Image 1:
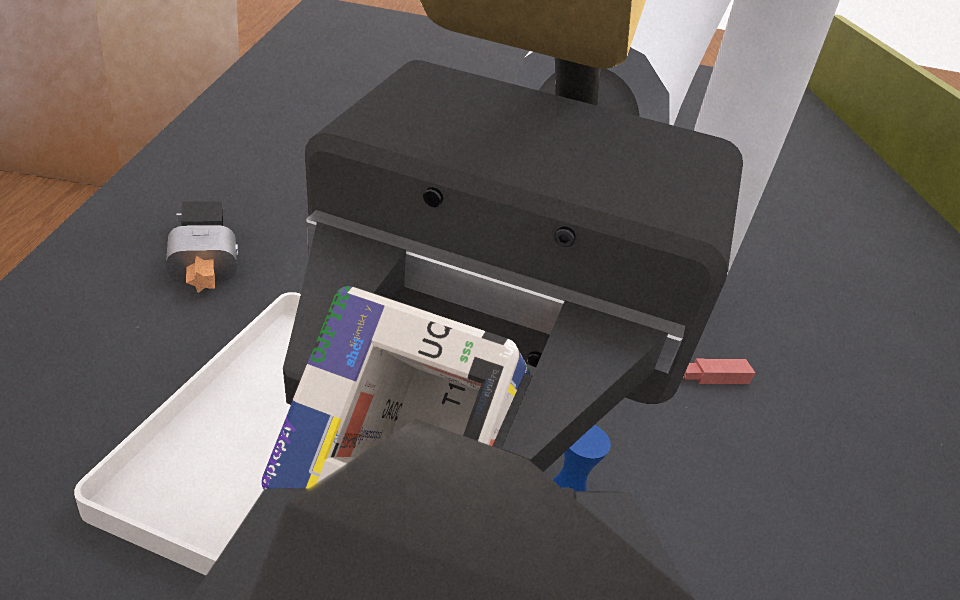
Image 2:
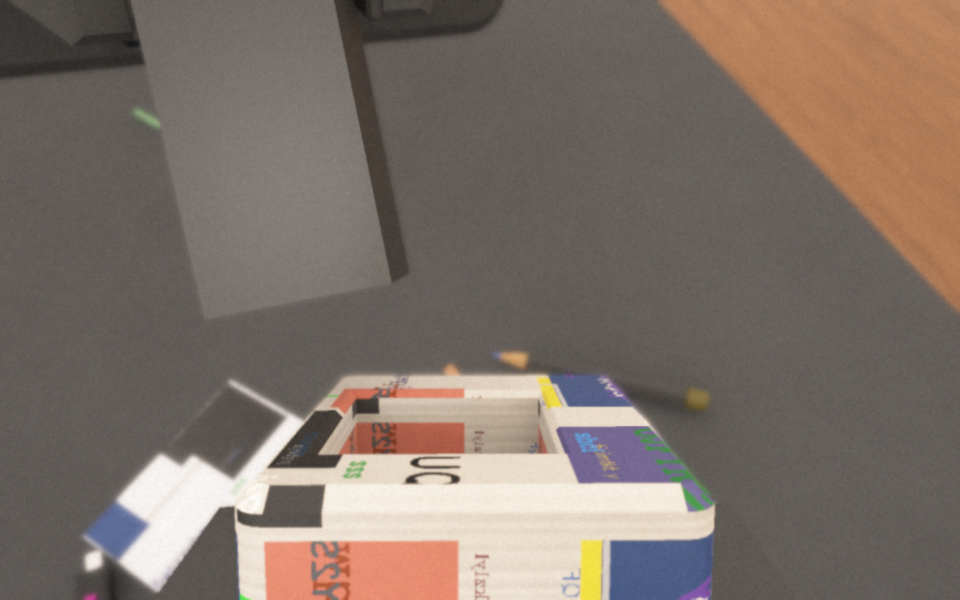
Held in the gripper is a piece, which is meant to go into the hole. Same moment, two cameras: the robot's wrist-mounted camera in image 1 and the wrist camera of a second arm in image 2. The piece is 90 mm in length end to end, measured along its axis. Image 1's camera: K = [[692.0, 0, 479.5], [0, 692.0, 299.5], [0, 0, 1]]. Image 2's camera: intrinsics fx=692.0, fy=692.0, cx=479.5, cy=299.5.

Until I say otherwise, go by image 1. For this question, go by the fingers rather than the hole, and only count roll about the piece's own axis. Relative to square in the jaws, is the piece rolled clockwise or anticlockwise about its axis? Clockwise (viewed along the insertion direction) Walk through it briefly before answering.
Across its tip, its midline runs from [394, 476] to [507, 516]
Square in the fingers, that would run from [390, 495] to [511, 497]
So it's rolled about 19° clockwise
So: Clockwise
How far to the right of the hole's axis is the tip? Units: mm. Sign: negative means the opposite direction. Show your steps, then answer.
Tip at [451, 496], hole at [404, 420]
Gap along the axis ≈ 12.3 mm
Pushed straight in, it lands at [462, 492]
Its miss has a component of 59.0 px to the right
Scale that way ≈ 5.39 px/mm
Offset = 59.0 / 5.39 = 10.9 mm
So: 10.9
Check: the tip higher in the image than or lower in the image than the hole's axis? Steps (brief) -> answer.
Tip at [451, 496], hole at [404, 420]
Gap along the axis ≈ 12.3 mm
Pushed straight in, it lands at [462, 492]
Its miss has a component of 72.0 px toward the bottom of the picture
Scale that way ≈ 5.62 px/mm
Offset = 72.0 / 5.62 = 12.8 mm
So: Lower
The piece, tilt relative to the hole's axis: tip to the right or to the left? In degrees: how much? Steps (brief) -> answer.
Tip at [451, 496]
50 mm back along its center line: [450, 576]
If it were straight, that would be at [358, 529]
The difference has a component of 91.4 px to the right
At about 10.7 px/mm, that's 91.4 / 10.7 = 8.5 mm
Its rear end leans asin(8.5 / 50) = 10° that way, so its tip points to the left
So: 10° left
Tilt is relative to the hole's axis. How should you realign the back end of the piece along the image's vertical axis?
Tilt it up
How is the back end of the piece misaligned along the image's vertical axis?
Tilted down
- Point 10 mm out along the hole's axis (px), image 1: [391, 417]
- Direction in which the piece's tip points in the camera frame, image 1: [-0.04, 0.14, 0.99]
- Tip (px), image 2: [319, 293]
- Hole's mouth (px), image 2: [443, 416]
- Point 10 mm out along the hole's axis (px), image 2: [442, 323]
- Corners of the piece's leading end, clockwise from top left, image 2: [204, 319], [262, 301], [409, 273], [391, 283]
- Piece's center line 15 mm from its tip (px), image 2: [291, 165]
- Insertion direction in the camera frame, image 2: [0.00, 0.99, 0.11]
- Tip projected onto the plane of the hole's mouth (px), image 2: [322, 397]
